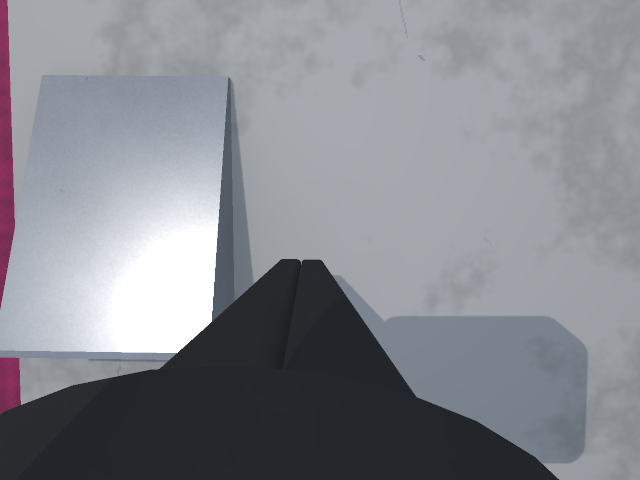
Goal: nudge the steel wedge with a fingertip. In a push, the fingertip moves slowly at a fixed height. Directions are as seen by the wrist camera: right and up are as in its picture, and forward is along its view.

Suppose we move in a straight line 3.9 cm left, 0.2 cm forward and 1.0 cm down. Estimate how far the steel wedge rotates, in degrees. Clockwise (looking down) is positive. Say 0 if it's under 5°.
22

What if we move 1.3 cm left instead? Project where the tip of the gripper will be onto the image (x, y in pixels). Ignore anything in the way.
(258, 271)
